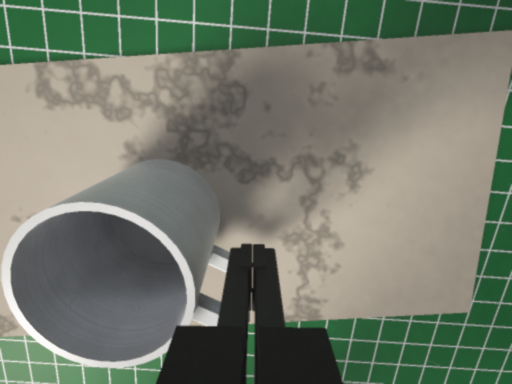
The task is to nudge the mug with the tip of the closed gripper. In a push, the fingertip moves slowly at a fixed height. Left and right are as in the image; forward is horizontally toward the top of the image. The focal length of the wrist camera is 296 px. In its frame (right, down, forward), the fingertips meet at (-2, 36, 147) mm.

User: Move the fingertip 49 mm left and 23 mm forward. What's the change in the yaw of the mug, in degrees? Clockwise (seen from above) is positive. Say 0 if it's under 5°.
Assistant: -29

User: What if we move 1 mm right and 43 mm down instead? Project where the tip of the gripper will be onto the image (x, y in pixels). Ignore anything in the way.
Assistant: (254, 229)

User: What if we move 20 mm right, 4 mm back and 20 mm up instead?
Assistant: (298, 296)
